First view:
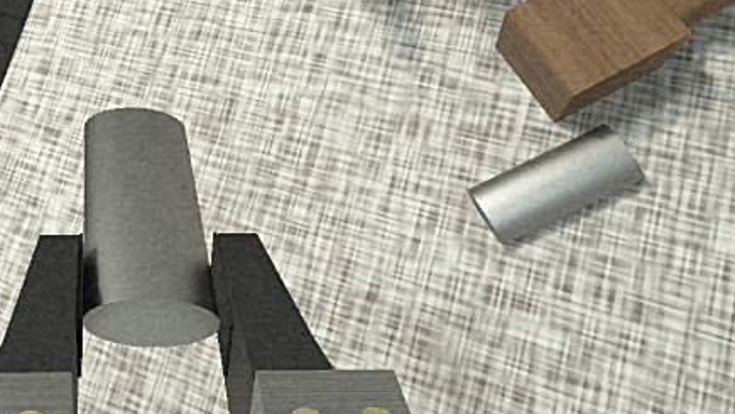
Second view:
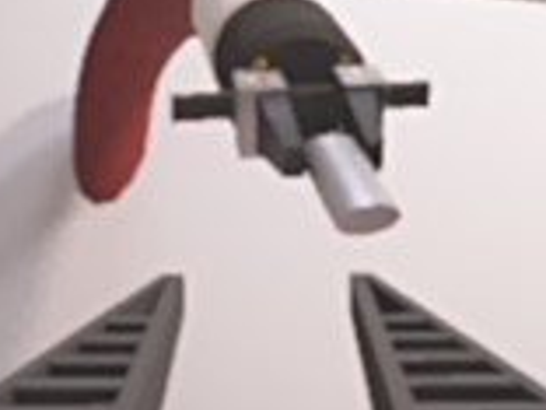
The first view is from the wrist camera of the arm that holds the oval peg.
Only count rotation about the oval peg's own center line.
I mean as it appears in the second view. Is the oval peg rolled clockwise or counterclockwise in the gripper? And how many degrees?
5 degrees counterclockwise
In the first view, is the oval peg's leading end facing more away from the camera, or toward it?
away
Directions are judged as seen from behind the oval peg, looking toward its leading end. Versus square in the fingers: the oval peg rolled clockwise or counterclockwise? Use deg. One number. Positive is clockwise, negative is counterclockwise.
5
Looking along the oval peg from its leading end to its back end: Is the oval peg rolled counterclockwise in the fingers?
yes
